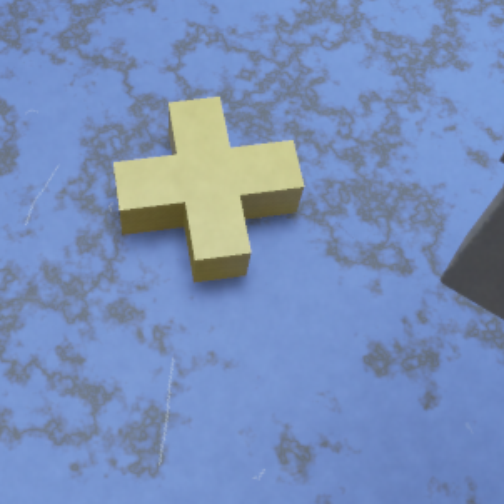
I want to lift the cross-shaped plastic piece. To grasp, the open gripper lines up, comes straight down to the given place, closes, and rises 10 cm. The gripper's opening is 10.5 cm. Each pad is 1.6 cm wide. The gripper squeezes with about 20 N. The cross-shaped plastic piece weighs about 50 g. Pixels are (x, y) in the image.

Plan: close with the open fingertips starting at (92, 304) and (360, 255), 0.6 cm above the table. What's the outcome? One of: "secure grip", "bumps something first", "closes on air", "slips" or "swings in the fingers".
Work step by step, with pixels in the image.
Way in: clear.
The fingers overlap it by 1.7 cm from their tips.
Width at the pads: 2.0 cm
Once gripped, the pads press on it head-on.
Weight: about 50 g
Center of mass: (206, 188), 3.3 cm horizontally from the middle of where it's gripped
The pads can hold that.
Answer: secure grip
